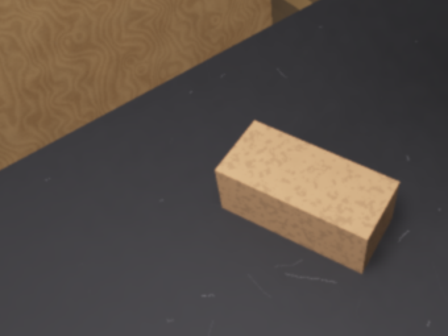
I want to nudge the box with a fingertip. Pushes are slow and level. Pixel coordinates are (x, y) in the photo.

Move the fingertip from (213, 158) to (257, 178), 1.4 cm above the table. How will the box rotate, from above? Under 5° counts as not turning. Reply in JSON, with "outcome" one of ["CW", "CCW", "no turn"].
{"outcome": "no turn"}
